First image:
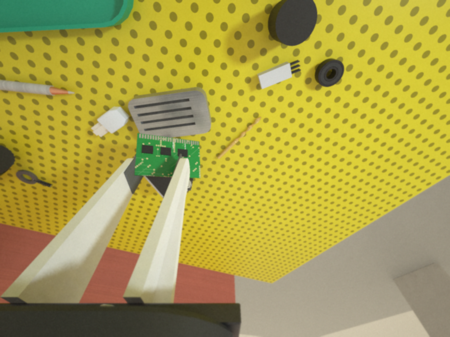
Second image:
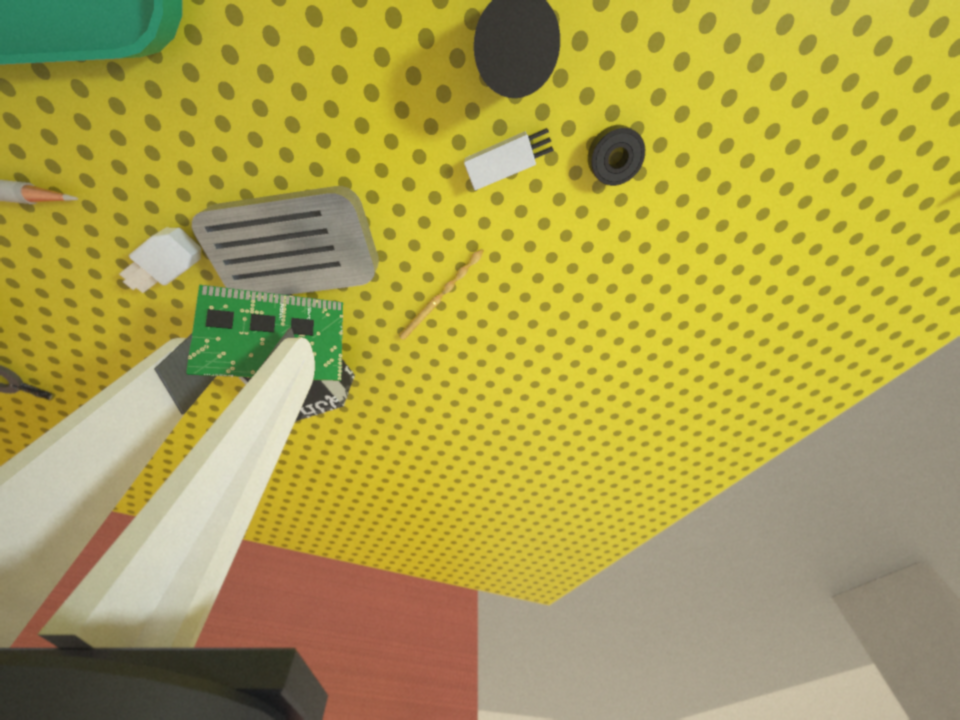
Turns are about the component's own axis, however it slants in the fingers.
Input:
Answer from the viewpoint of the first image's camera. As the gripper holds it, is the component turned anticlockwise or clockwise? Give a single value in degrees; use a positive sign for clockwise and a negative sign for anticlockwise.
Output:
+26

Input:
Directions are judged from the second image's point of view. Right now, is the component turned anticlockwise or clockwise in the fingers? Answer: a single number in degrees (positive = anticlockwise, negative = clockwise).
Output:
-26

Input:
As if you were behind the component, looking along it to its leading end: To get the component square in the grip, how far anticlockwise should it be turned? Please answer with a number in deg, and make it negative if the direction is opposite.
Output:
+26

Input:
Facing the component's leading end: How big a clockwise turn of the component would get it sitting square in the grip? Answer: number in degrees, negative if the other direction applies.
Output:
+26
